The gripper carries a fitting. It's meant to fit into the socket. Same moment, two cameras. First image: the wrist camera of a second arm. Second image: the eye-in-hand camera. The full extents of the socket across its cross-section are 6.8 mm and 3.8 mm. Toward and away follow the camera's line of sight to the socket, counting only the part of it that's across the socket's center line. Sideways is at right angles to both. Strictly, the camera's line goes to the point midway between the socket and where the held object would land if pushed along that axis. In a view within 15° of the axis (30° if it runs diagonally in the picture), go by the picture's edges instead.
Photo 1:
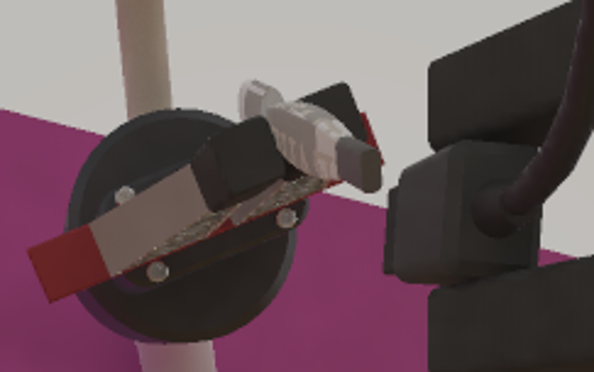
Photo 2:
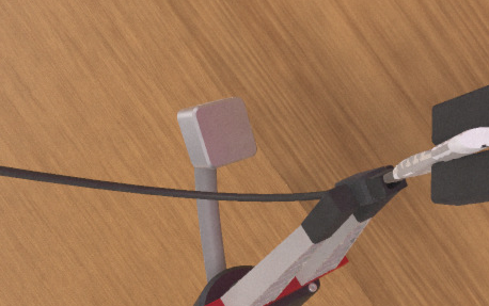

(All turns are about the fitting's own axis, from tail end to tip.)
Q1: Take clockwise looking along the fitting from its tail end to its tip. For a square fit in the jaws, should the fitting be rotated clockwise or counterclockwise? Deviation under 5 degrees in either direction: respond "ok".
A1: clockwise
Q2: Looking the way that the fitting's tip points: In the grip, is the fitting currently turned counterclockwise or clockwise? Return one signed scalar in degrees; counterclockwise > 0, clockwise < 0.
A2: 12
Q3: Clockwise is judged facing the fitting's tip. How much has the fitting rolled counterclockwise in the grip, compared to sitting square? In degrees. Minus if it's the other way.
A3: -12
